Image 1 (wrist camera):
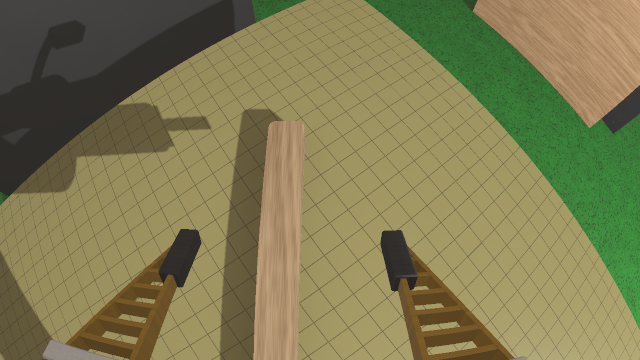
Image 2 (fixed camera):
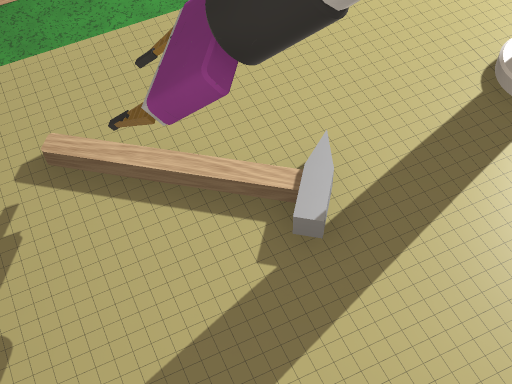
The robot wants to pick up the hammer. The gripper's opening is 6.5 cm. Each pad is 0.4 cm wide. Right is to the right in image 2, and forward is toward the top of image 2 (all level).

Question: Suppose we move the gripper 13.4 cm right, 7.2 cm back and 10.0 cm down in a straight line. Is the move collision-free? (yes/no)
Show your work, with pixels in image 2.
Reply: Path of the gripper's tip: (125, 93) to (290, 229)
Height above the table: 8.5 cm to -1.5 cm
After 14.3 cm, a finger hits the hammer at (262, 170).
Answer: no
